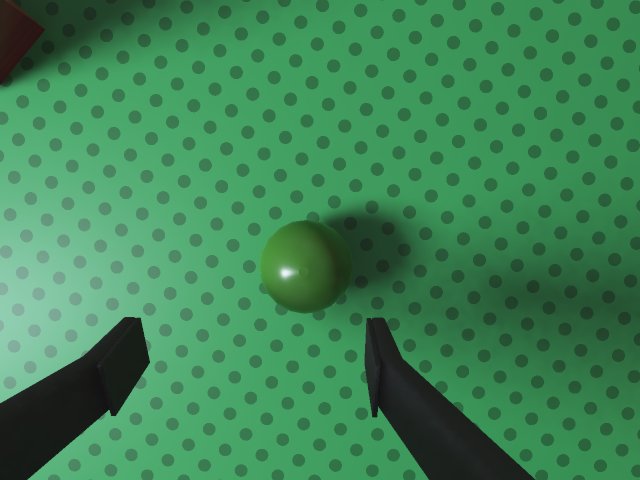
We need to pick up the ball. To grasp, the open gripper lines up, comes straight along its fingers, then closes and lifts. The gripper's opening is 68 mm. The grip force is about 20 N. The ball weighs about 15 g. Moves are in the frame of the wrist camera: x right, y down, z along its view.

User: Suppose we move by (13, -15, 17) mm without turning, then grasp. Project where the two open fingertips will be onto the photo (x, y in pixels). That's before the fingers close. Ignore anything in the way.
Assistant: (205, 284) and (397, 284)

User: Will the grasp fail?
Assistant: Yes

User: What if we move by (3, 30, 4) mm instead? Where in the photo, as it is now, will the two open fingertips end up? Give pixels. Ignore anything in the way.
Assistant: (161, 429) and (374, 430)

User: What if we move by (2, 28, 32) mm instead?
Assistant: (189, 389) and (361, 390)

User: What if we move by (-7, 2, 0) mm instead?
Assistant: (123, 345) and (342, 346)

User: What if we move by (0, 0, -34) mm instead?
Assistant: (74, 381) and (384, 383)

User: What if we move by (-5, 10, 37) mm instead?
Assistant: (174, 341) and (341, 341)

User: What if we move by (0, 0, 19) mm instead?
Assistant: (170, 325) and (358, 326)
